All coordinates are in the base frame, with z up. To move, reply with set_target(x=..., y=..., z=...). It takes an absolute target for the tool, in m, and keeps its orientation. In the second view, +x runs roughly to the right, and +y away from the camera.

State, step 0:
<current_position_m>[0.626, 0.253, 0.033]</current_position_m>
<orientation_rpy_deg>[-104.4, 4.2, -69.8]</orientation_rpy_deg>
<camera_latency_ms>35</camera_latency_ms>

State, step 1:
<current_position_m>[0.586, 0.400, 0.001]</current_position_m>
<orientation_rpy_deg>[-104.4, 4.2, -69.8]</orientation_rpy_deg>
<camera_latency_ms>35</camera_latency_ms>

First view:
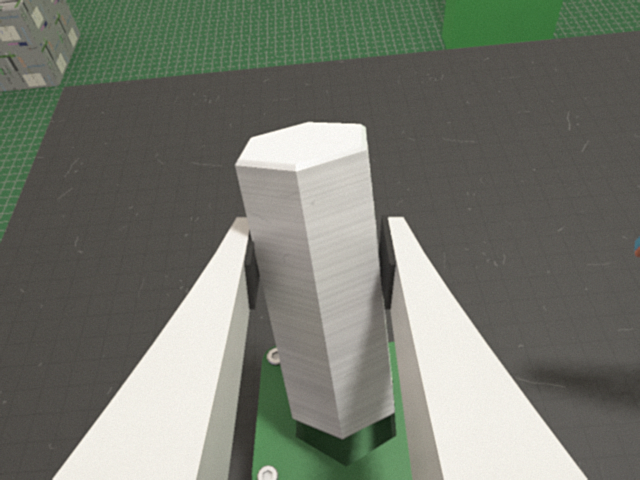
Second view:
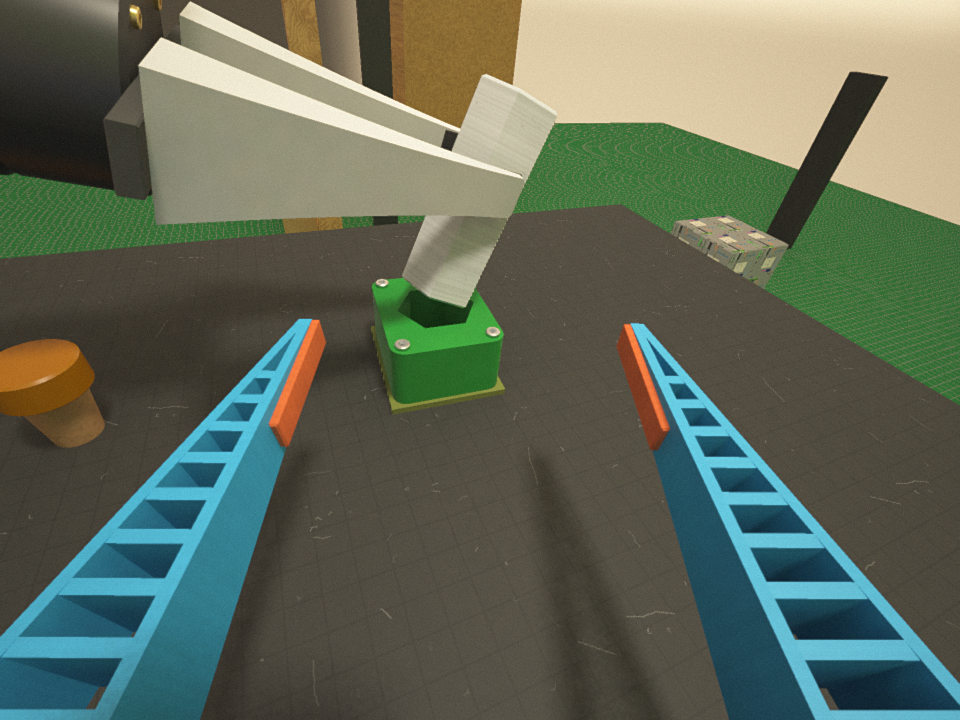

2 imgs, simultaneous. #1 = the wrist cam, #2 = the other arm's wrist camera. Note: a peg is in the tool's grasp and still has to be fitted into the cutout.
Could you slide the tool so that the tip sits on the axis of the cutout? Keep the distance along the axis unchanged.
set_target(x=0.586, y=0.400, z=0.001)
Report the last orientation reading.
[-104.4, 4.2, -69.8]
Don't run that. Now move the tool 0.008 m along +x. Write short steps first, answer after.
Now at [0.586, 0.400, 0.001]
Move by [0.008, 0.000, 0.000]
x: 0.586 + 0.008 = 0.594
y: 0.400 + 0.000 = 0.400
z: 0.001 + 0.000 = 0.001
Answer: set_target(x=0.594, y=0.400, z=0.001)
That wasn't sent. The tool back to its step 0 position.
set_target(x=0.626, y=0.253, z=0.033)
